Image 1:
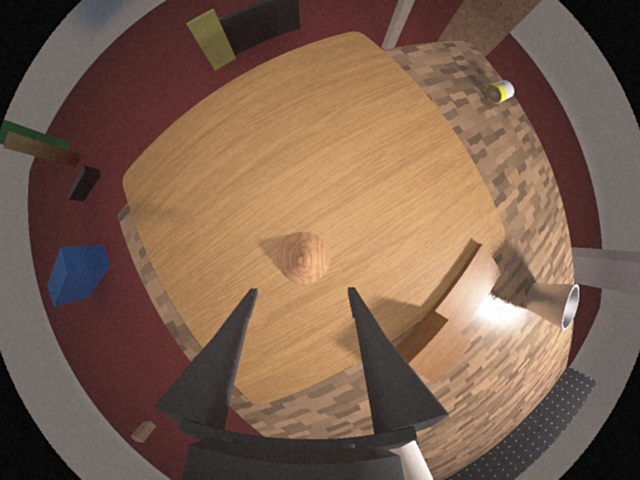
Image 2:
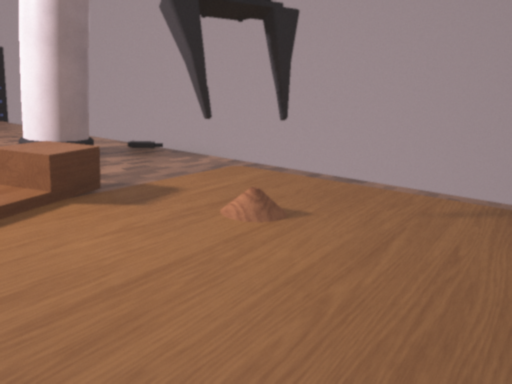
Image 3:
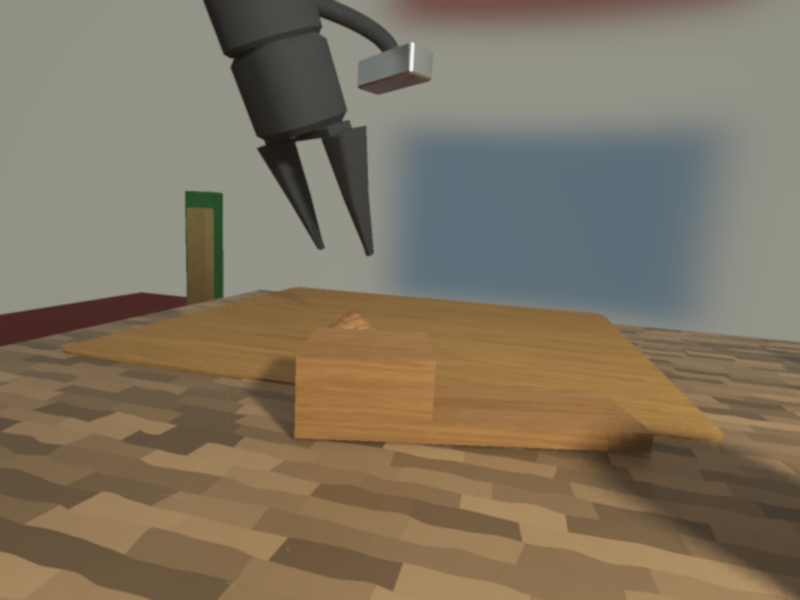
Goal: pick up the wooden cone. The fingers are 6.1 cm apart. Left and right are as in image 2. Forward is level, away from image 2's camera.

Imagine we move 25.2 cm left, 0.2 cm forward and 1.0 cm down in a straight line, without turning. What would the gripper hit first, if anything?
Nothing
